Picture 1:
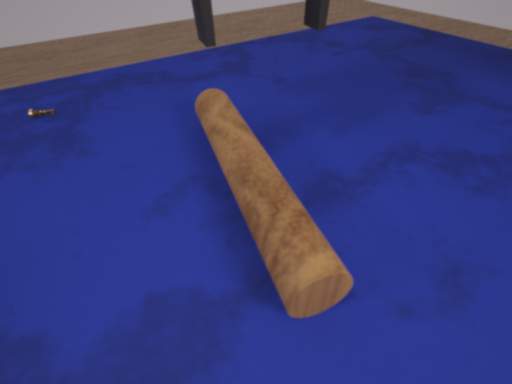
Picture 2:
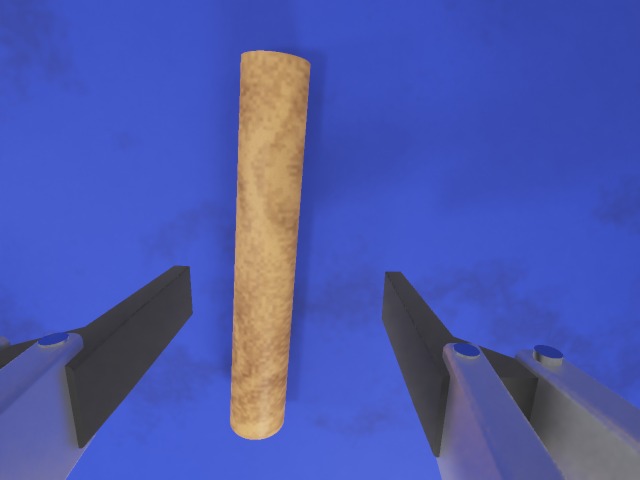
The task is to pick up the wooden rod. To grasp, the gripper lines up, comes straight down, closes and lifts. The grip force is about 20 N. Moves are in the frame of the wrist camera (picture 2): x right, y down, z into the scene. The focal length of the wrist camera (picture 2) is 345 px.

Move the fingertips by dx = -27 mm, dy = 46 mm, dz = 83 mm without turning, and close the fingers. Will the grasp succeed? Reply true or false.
false

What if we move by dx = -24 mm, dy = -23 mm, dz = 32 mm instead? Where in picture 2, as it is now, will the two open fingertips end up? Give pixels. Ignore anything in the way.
[162, 225] and [313, 229]

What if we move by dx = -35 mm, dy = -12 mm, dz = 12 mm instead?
[109, 252] and [283, 257]

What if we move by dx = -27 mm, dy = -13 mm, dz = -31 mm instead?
[34, 256] and [295, 263]

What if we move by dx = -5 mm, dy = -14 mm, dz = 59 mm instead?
[224, 246] and [351, 249]

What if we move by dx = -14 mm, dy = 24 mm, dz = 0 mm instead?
[149, 363] and [341, 367]

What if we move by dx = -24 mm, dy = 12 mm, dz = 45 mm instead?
[174, 301] and [313, 305]

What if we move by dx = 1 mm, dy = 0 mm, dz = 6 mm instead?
[201, 288] and [383, 292]
